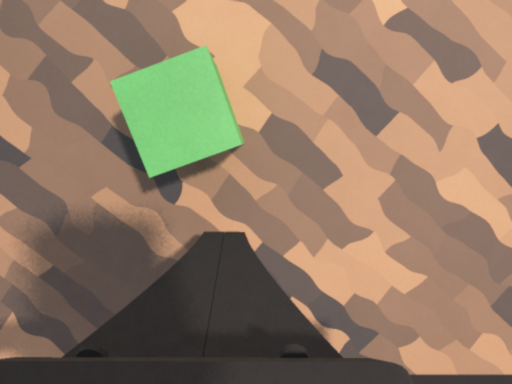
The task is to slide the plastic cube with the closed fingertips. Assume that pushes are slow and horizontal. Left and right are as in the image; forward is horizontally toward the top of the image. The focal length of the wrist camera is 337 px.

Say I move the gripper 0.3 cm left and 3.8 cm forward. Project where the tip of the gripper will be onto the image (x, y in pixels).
(215, 133)

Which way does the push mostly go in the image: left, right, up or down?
up

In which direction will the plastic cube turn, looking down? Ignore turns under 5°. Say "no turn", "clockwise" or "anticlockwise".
anticlockwise
